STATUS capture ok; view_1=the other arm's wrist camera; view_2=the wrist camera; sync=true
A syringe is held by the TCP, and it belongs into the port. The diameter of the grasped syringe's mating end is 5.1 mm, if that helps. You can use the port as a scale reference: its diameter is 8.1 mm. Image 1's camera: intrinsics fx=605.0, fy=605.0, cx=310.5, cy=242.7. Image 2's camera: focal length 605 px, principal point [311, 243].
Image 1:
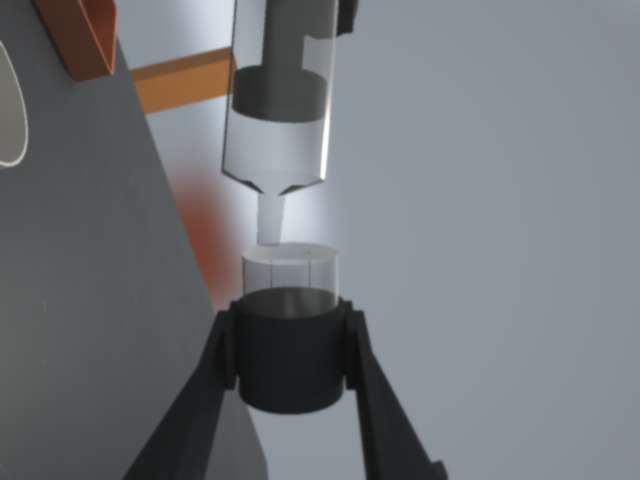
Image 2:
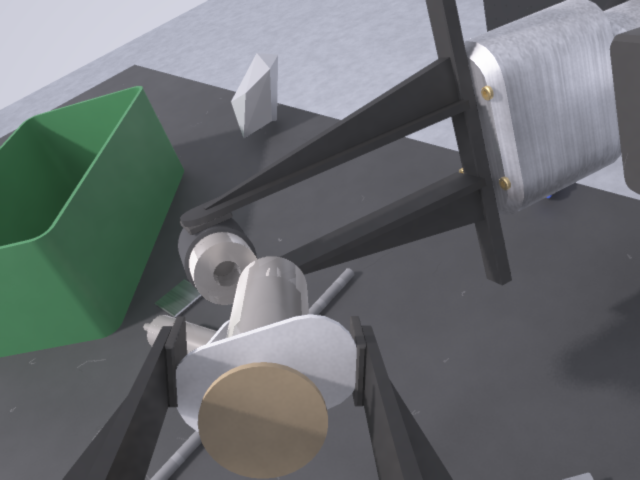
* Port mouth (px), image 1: [290, 252]
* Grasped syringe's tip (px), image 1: [267, 245]
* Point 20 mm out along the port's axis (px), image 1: [289, 154]
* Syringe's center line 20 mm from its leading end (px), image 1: [276, 137]
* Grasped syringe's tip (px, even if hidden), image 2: [273, 272]
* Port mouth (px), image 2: [227, 273]
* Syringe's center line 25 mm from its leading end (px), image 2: [271, 307]
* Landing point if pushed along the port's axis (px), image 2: [269, 268]
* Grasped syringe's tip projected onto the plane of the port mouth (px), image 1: [268, 268]

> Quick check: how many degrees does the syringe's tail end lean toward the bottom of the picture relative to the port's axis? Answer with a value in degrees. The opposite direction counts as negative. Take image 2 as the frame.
1

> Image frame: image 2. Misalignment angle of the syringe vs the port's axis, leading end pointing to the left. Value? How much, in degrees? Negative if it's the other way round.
-15

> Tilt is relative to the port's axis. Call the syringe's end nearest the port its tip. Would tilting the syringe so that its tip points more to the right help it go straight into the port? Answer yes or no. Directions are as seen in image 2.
no

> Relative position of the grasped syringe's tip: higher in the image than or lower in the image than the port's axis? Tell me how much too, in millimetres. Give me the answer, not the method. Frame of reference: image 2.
0.4 mm higher

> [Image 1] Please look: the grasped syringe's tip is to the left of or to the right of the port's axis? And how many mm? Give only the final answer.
4.3 mm left

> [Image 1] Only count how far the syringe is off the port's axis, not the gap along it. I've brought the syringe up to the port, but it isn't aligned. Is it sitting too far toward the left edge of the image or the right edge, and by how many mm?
The left edge, 4.3 mm

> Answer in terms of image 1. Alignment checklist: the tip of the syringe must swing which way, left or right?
right
